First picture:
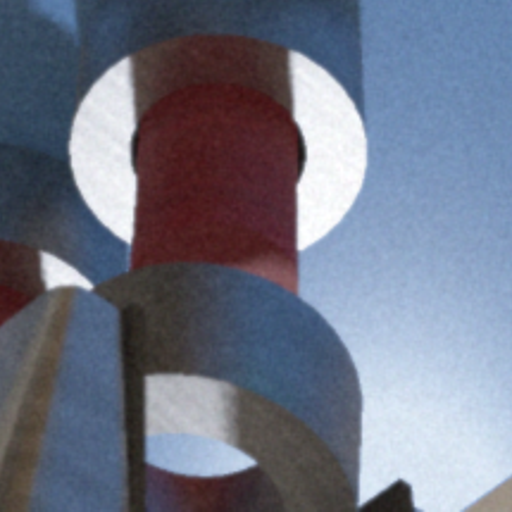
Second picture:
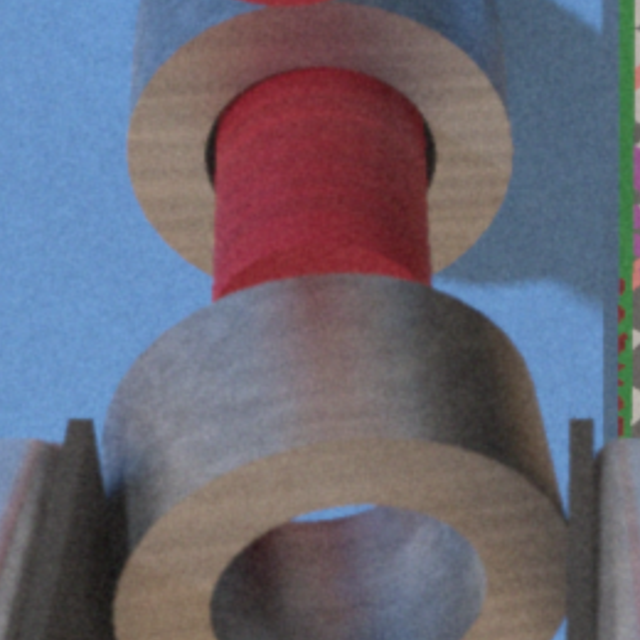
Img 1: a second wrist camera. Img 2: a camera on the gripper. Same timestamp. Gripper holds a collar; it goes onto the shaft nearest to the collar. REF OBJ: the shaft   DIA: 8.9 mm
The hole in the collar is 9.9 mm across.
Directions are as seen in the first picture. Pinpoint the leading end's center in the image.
(197, 396)

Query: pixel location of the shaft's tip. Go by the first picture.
(213, 288)

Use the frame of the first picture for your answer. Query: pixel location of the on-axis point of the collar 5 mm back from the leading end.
(188, 465)

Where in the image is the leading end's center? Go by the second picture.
(321, 430)

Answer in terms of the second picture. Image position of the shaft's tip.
(323, 328)

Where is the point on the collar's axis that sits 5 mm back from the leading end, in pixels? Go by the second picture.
(337, 527)

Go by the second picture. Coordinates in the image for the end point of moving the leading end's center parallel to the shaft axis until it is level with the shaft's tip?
(320, 309)

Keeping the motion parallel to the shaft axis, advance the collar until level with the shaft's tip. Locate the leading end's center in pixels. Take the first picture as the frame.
(201, 299)

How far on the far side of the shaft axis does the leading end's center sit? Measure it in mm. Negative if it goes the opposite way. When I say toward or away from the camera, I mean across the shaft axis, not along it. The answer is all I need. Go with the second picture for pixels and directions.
-1.0

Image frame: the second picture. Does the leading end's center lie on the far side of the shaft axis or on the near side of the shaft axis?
near side

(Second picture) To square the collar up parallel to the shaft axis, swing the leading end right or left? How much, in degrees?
right, 5.9 deg

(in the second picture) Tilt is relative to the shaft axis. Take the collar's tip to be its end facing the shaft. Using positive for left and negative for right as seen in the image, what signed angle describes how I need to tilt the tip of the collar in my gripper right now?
-5.9°

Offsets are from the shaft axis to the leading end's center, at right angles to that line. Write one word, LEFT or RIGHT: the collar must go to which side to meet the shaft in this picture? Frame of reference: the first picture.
RIGHT

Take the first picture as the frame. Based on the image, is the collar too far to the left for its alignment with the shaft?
Yes
